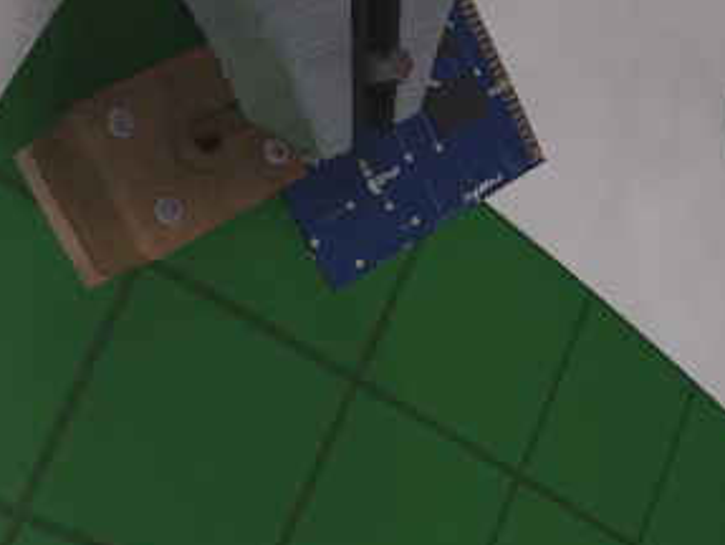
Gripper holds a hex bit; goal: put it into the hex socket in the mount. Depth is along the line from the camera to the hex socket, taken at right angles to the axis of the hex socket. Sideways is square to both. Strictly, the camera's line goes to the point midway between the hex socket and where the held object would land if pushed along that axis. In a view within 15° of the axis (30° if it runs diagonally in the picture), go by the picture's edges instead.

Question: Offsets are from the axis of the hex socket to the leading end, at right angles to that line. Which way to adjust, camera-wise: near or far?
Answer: Far.
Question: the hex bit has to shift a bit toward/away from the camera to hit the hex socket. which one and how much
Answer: away, 1 mm
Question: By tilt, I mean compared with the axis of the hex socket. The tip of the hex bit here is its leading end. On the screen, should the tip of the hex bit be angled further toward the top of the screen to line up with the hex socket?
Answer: No
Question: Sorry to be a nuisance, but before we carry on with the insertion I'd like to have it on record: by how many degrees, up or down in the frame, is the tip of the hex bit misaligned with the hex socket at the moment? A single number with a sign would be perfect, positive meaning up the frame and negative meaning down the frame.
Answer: +5.3°
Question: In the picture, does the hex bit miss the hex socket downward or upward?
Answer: It misses upward in the picture.
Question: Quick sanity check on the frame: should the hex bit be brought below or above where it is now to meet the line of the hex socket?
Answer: Below
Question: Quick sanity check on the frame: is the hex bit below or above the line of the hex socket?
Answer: Above
